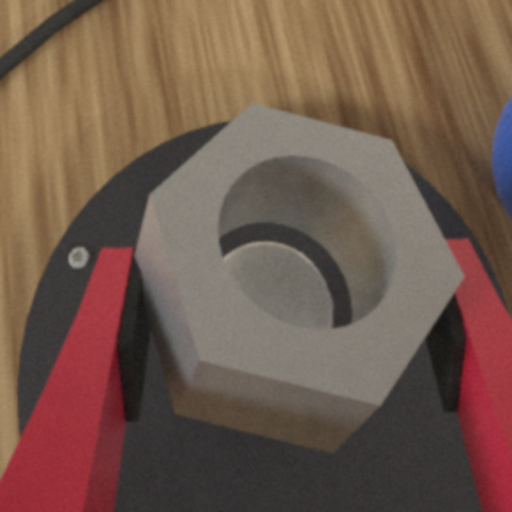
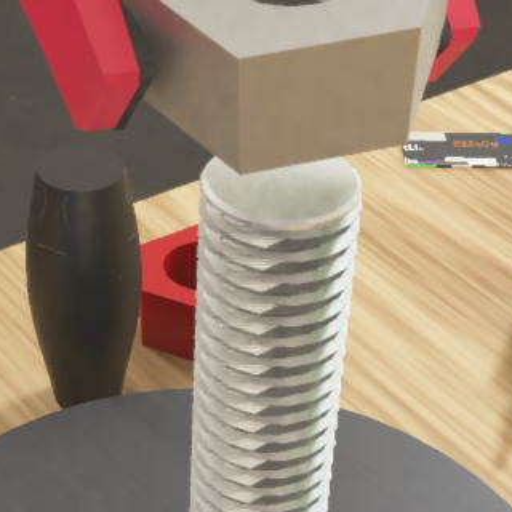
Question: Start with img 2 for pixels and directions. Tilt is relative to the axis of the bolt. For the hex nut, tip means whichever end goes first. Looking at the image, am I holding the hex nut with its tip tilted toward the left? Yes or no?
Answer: No

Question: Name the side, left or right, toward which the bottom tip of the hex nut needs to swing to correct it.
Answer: left

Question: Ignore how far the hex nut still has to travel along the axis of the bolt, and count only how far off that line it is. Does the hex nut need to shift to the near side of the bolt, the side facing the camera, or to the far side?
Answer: near

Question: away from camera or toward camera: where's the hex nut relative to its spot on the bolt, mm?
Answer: away from camera, 1.1 mm

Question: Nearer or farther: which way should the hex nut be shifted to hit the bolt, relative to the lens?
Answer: Nearer

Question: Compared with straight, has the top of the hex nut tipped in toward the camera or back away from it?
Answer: It has tipped 16 degrees in toward the camera.

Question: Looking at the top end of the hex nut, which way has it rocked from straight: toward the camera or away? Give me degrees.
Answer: Toward the camera, 16°
